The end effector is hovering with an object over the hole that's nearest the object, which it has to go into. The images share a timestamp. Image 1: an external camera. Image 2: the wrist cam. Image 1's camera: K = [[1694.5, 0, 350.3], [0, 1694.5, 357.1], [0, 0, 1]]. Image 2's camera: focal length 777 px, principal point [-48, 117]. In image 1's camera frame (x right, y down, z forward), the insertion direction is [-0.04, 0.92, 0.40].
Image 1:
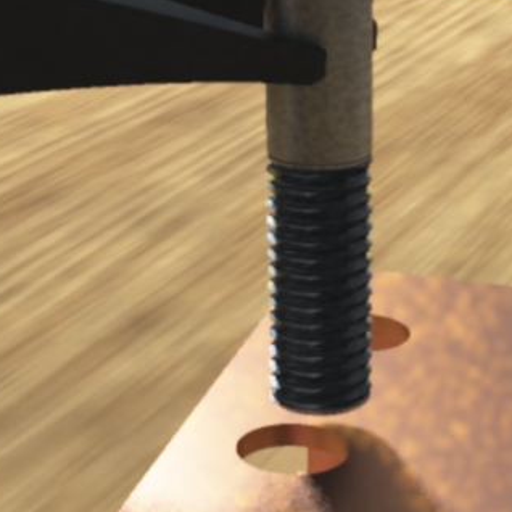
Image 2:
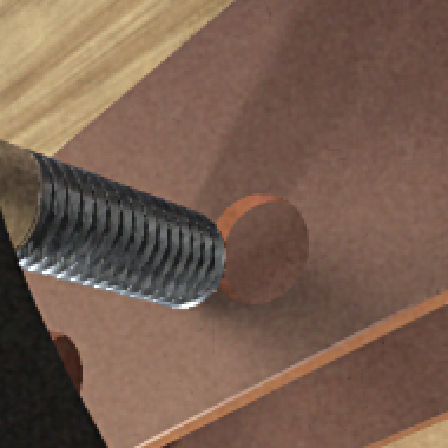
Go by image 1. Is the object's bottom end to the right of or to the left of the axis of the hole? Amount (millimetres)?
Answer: 5 mm right
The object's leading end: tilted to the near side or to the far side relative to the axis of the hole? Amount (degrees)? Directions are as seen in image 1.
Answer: 2° to the near side
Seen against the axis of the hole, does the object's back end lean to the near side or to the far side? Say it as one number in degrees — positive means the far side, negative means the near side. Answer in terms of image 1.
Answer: 2
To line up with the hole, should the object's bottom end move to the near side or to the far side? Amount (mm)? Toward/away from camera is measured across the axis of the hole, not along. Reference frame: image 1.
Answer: 11 mm to the near side
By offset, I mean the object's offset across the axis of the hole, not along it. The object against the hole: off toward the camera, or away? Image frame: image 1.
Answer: away
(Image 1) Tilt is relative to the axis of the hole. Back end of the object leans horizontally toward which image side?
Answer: Left
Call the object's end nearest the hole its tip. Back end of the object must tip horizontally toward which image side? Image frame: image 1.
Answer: Right
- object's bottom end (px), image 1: [321, 397]
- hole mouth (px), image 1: [292, 448]
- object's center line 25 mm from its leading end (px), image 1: [320, 275]
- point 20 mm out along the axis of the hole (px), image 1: [294, 351]
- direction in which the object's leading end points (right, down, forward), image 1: [0.00, 0.93, 0.37]
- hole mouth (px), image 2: [255, 247]
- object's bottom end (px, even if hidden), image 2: [186, 259]
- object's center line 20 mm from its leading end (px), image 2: [118, 238]
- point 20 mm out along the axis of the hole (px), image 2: [191, 219]
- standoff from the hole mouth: 6 mm
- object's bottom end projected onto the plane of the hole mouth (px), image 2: [203, 266]
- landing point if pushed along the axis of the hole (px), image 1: [320, 424]
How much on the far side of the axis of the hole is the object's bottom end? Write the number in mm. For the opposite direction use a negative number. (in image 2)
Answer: 9
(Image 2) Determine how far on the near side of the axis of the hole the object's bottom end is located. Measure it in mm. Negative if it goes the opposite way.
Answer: -9
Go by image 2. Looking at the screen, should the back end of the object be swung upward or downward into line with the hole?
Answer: upward
